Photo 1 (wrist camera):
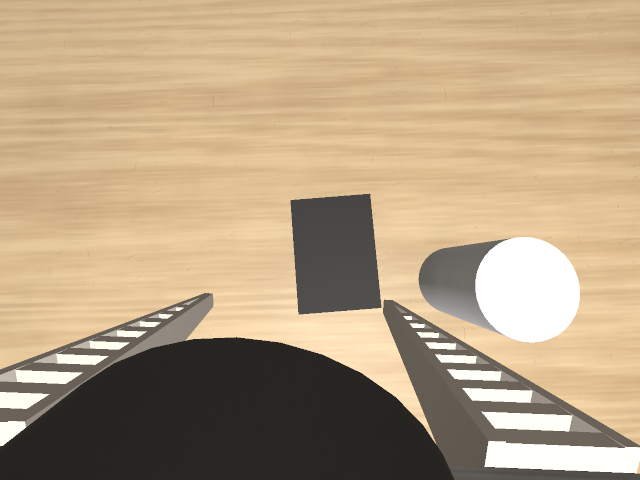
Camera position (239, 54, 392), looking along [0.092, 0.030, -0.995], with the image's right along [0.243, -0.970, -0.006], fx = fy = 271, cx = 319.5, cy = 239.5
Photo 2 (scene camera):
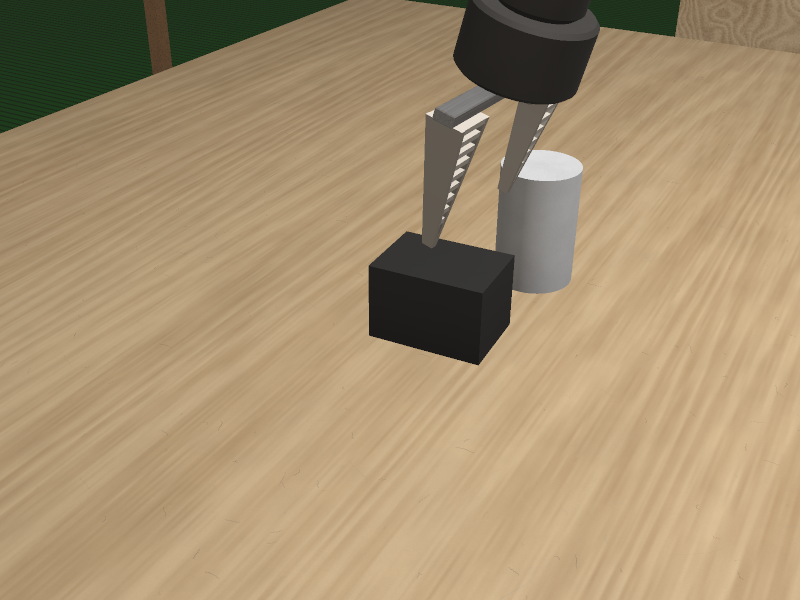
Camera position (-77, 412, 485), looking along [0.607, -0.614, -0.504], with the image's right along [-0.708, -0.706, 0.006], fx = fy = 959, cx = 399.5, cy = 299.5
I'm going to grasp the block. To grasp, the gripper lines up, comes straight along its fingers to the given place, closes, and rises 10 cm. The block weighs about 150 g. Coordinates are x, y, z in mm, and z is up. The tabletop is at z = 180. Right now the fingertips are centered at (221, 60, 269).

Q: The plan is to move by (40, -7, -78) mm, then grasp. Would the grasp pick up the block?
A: Yes

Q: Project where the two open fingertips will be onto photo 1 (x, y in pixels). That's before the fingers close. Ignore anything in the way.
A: (278, 236) and (380, 240)

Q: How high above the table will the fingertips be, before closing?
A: 11 mm

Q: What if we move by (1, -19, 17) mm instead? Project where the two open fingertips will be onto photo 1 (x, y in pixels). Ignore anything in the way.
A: (245, 314) and (443, 322)

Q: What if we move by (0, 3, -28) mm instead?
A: (228, 292) and (366, 297)
